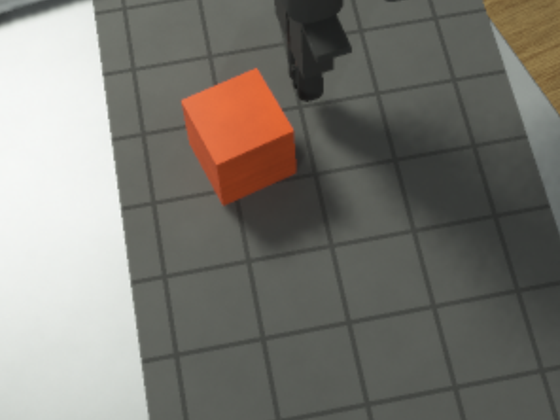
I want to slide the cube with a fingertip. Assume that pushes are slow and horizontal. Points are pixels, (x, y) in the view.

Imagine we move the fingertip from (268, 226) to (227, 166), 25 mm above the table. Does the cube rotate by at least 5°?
Yes.
